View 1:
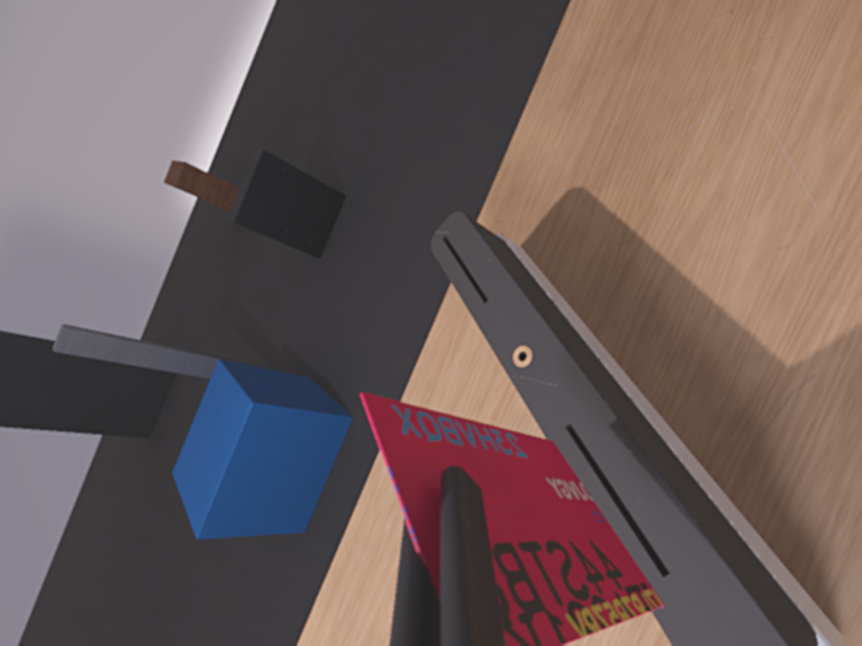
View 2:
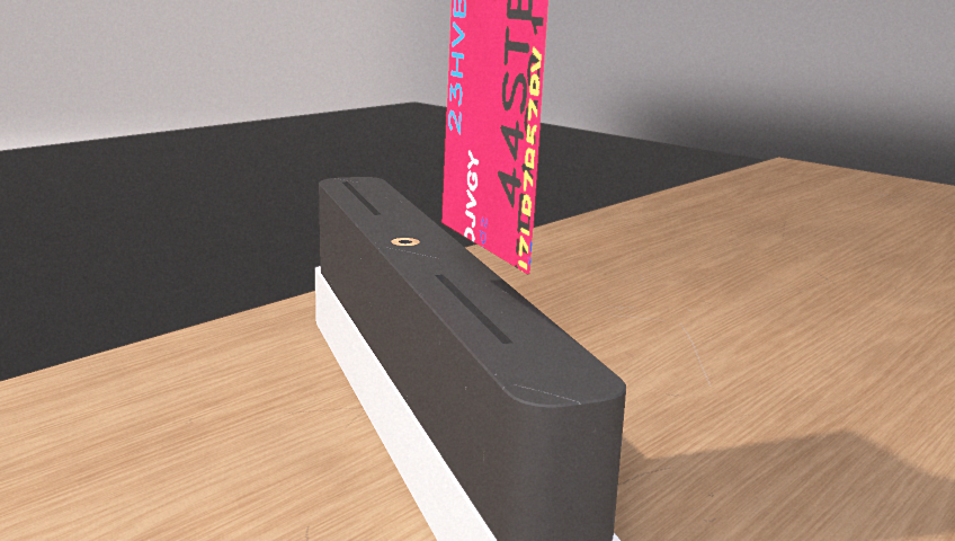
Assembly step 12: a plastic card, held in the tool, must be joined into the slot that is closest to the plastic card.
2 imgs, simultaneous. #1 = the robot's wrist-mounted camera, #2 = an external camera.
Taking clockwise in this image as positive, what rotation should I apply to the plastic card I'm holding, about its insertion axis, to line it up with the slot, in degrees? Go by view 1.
+3°
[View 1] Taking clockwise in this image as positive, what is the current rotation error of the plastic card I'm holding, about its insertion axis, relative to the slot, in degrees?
-3°
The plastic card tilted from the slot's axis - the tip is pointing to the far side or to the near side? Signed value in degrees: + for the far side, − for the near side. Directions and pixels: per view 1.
1
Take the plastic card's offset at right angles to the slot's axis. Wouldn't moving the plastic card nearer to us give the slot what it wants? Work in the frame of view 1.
No
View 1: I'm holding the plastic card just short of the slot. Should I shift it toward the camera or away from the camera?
I should shift it away from the camera.
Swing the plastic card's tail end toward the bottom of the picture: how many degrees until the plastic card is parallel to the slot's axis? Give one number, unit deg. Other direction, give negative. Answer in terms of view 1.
2
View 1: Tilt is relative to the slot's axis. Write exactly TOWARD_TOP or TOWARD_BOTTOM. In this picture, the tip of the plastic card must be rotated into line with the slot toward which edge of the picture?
TOWARD_TOP
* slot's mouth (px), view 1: (611, 492)
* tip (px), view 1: (600, 513)
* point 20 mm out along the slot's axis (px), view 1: (586, 491)
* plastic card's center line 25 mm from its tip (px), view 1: (562, 511)
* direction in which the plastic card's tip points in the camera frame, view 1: [0.67, 0.30, 0.67]
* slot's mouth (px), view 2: (470, 305)
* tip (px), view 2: (481, 246)
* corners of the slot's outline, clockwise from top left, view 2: (434, 275), (443, 274), (513, 342), (503, 344)
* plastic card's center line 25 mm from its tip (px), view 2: (487, 150)
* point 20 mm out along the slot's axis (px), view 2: (472, 235)
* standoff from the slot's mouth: 19.0 mm
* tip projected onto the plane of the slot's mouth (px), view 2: (479, 314)
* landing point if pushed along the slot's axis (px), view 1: (624, 511)
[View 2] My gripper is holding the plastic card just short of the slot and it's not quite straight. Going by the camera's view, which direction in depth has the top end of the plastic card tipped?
Away from the camera
